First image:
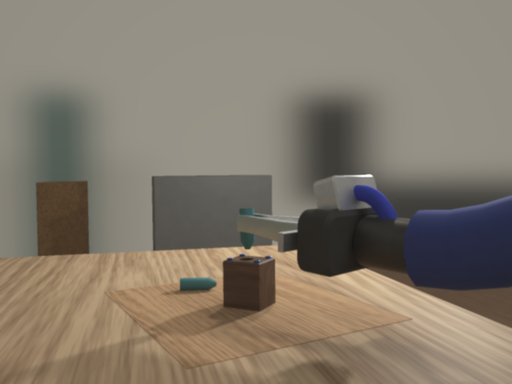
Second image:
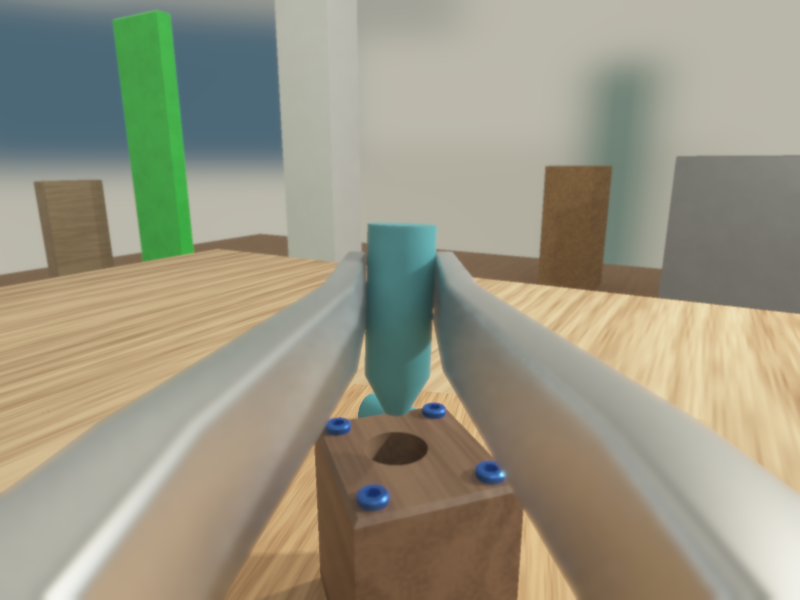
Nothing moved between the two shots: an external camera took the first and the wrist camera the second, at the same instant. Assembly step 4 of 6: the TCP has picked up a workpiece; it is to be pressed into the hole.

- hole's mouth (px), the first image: (246, 259)
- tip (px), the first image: (247, 249)
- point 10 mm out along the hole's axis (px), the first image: (246, 249)
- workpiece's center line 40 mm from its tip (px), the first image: (246, 211)
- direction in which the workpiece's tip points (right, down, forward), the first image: [0.03, 1.00, -0.04]
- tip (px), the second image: (396, 411)
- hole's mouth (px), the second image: (396, 447)
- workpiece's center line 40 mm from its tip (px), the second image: (401, 240)
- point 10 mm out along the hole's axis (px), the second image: (396, 410)
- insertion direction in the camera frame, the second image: [0.00, 0.97, 0.25]
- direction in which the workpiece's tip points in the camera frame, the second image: [-0.03, 0.98, 0.18]
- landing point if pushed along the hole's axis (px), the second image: (396, 452)
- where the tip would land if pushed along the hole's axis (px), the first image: (247, 259)

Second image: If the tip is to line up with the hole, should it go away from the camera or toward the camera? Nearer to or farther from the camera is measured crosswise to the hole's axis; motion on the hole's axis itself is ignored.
away

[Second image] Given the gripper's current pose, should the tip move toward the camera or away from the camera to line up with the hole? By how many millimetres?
away, 2.2 mm

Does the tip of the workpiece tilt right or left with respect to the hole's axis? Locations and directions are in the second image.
left

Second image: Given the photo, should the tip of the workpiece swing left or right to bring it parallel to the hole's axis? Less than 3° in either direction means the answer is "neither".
neither

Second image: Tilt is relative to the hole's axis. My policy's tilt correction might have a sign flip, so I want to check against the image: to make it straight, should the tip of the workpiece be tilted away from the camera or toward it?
The tip should be tilted away from the camera.

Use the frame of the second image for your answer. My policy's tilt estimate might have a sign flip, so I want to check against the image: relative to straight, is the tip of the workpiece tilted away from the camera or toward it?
The tip is tilted toward the camera.

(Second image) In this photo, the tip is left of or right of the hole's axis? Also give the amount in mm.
0.0 mm

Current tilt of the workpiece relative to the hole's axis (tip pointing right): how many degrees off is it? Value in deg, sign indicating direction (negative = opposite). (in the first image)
+1.3

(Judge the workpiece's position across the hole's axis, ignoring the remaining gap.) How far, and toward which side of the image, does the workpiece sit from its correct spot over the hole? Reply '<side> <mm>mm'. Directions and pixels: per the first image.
right 1.5mm

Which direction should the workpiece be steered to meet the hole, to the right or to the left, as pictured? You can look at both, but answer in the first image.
It should be steered to the left.
